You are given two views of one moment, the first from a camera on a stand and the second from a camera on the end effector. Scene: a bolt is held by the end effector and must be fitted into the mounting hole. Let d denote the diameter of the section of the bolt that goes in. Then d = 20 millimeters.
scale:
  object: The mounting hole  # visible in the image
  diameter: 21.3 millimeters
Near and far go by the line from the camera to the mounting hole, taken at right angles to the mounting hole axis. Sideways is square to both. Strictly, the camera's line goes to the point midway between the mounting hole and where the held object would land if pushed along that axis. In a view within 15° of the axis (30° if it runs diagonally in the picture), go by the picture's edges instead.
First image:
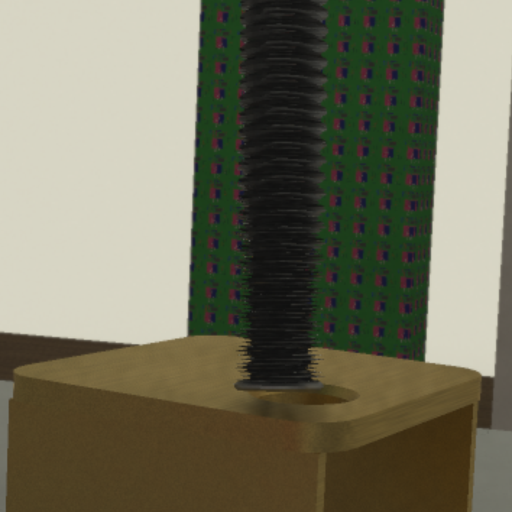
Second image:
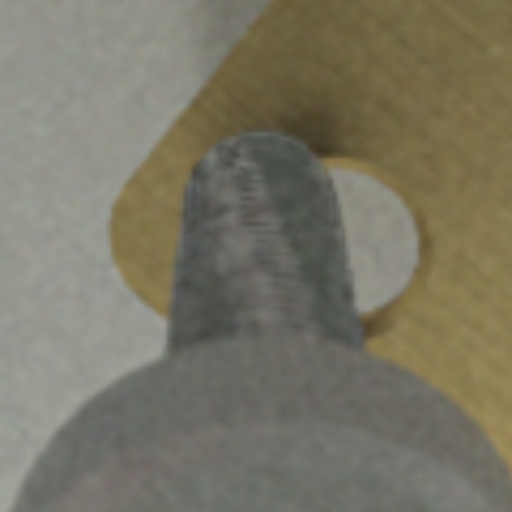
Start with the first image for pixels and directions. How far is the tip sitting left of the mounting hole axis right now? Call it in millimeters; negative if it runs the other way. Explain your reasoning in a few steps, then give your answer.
Tip at (278, 390), mounting hole at (303, 393)
Gap along the axis ≈ 2.5 mm
Pushed straight in, it lands at (278, 401)
Its miss has a component of 25.2 px left
Scale that way ≈ 4.55 px/mm
Offset = 25.2 / 4.55 = 5.5 mm
Answer: 5.5

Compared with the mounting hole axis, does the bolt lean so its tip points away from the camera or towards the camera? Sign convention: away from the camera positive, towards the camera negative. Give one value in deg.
-9

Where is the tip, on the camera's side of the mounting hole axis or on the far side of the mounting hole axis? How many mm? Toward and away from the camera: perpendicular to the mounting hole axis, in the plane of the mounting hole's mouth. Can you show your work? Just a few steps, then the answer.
The first image: tip at (278, 390), mounting hole at (303, 393)
The second image: tip at (261, 204), mounting hole at (336, 252)
Let g be the gap along the axis, d the offset away from the first image's camera, and s the offset to the right in the first image
s ≈ -5.5 mm
In the first image it looks 0.5 mm out along the axis: 0.98 g + 0.19 d = 0.5
In the second image it looks -11.2 mm across the axis (right is positive): 0.98 d + 0.22 s = -11.2
Solving: g = 2.5 mm, d = -10.2 mm
Answer: camera's side, 10.2 mm
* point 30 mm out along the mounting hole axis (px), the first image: (310, 260)
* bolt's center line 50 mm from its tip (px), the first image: (282, 160)
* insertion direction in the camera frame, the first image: [-0.05, 1.00, 0.07]
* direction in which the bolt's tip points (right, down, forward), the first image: [-0.01, 1.00, -0.08]
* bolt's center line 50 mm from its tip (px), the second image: (264, 327)
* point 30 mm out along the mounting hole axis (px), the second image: (307, 327)
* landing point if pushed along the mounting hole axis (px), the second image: (264, 199)

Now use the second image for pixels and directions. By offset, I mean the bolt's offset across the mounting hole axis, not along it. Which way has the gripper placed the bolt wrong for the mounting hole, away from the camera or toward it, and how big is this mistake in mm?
Toward the camera, 2.3 mm.

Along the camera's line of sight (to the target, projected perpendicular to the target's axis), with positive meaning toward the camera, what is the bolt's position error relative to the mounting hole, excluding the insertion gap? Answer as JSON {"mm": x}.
{"mm": 2.3}
